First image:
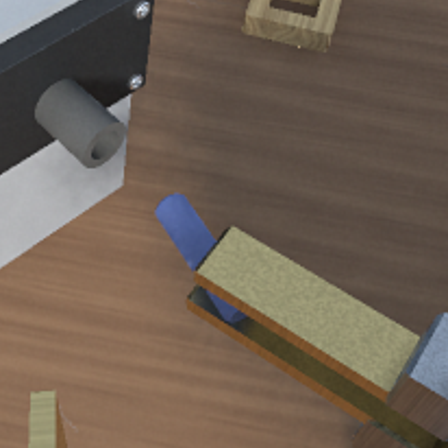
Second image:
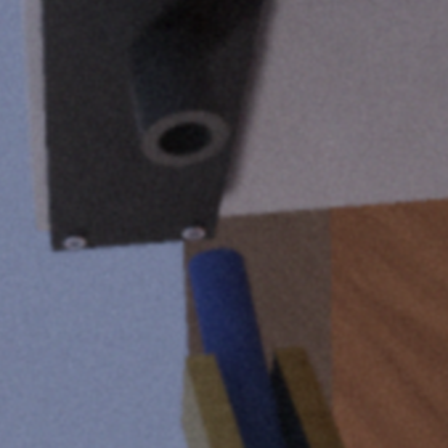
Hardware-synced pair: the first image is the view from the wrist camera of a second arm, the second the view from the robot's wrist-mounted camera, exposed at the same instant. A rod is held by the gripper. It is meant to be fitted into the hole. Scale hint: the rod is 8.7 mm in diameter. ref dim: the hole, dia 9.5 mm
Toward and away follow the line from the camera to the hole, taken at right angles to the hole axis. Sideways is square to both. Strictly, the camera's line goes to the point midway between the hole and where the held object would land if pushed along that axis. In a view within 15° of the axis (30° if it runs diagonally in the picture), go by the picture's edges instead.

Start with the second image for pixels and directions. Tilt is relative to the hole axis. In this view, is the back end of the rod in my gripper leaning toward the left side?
Yes
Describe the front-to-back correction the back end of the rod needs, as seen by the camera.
Leaning toward the camera
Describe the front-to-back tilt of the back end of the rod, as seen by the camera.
Leaning away from the camera
